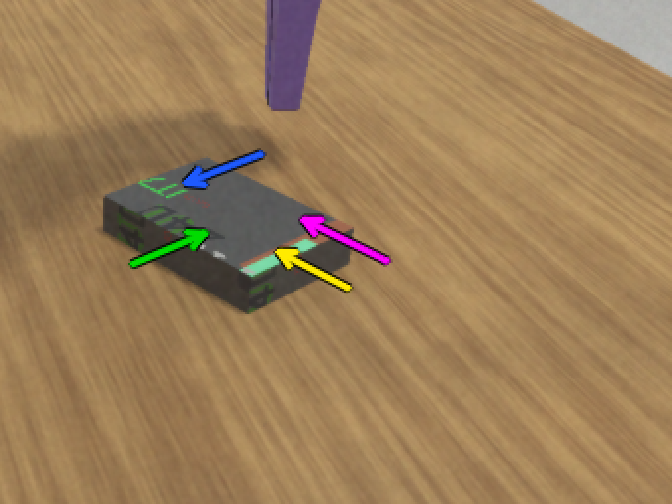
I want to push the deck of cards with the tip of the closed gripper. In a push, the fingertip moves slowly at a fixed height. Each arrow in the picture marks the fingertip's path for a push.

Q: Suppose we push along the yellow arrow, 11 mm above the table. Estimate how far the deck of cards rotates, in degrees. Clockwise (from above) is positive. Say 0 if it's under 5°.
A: 0
